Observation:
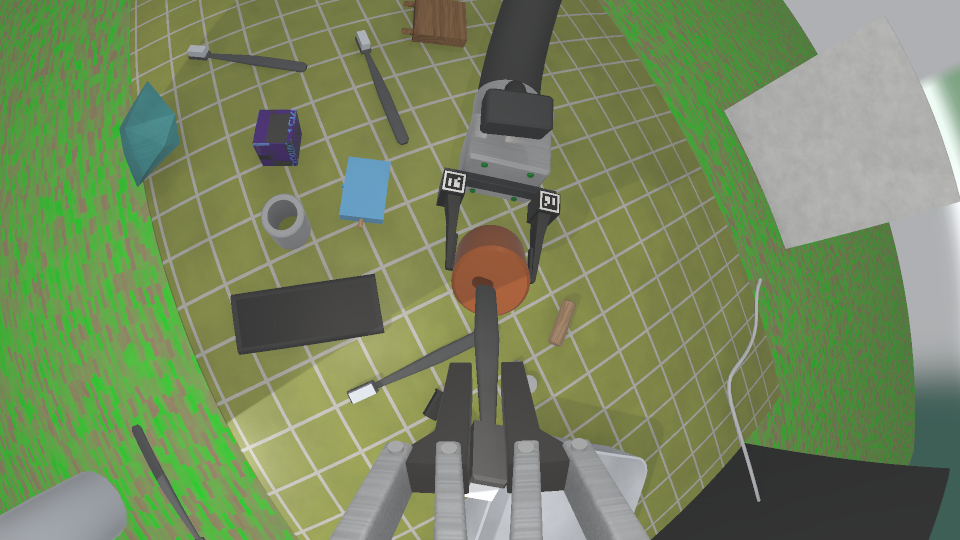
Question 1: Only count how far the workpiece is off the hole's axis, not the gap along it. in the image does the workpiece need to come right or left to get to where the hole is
left

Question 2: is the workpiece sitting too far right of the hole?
yes

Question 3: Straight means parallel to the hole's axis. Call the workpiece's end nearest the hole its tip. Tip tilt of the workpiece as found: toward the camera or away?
As found, the tip is tilted 4° away from the camera.

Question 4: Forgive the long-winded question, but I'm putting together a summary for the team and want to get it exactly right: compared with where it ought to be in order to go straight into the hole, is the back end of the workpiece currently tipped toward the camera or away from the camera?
Toward

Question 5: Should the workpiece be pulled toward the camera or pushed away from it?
pushed

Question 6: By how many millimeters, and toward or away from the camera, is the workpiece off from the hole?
7 mm toward the camera.

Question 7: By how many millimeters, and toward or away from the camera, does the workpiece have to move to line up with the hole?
7 mm away from the camera.

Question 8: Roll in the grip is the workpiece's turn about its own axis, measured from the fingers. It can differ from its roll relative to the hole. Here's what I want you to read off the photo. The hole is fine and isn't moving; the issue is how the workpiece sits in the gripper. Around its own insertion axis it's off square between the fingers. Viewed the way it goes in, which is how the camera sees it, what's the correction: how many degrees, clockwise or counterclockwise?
18 degrees counterclockwise

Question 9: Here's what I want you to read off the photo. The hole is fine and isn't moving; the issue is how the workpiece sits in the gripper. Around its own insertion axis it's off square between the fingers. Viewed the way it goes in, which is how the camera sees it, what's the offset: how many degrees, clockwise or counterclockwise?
18 degrees clockwise

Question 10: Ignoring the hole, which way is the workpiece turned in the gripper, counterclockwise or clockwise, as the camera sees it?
It's turned clockwise in the gripper.
